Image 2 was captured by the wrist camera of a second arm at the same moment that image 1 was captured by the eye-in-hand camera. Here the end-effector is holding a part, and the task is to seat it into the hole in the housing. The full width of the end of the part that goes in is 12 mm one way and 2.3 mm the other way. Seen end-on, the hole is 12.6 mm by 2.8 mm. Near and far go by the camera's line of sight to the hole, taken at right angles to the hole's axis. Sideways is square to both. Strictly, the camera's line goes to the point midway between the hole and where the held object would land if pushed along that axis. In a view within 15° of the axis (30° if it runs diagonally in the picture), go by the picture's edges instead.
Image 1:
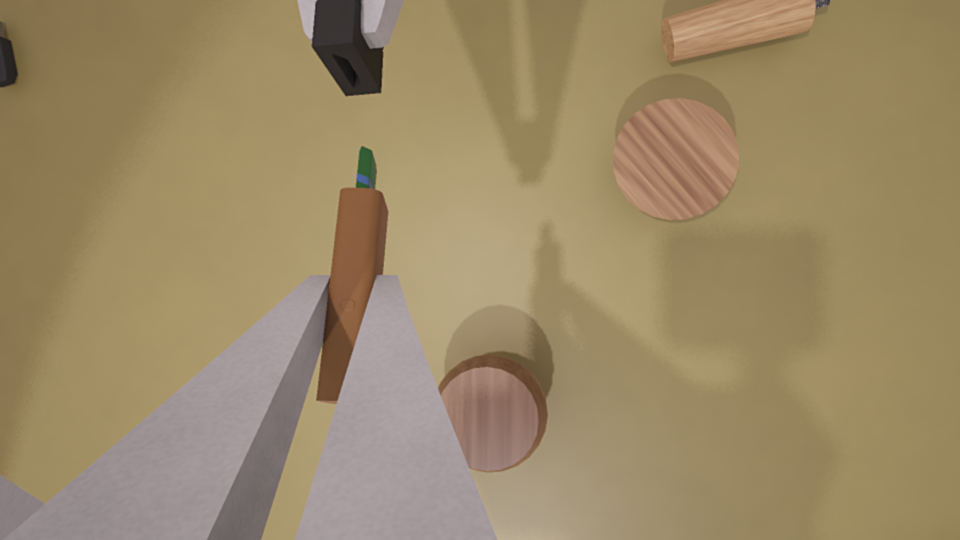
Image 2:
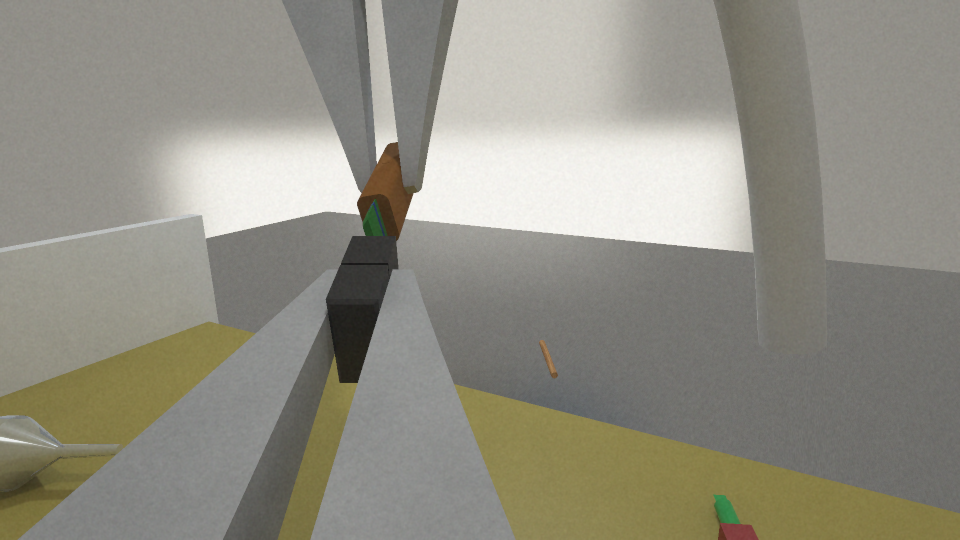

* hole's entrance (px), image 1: (348, 71)
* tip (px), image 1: (369, 157)
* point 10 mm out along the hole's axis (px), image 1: (346, 111)
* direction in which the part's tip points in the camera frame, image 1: [0.04, -0.96, 0.27]
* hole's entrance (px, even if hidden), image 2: (378, 274)
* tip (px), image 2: (370, 238)
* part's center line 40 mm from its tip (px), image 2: (396, 176)
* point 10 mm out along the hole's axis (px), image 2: (385, 252)
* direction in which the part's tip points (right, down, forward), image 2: [-0.04, 0.52, -0.85]
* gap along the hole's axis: 20.3 mm
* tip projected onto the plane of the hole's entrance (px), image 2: (354, 282)
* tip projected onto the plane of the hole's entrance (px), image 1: (374, 74)
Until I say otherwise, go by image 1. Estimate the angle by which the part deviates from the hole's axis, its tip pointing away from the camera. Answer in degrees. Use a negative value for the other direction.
0
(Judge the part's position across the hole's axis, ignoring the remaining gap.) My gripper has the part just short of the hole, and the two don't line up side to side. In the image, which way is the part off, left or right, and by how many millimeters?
Right, 5.6 mm
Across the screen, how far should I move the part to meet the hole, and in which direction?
5.6 mm to the left
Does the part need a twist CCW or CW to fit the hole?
It needs an 11° twist CCW.
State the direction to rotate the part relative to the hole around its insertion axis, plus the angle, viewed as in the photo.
counterclockwise, 11°
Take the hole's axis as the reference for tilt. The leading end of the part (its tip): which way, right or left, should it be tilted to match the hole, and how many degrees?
Left, 2°
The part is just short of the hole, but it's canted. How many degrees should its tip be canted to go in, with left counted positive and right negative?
+2°
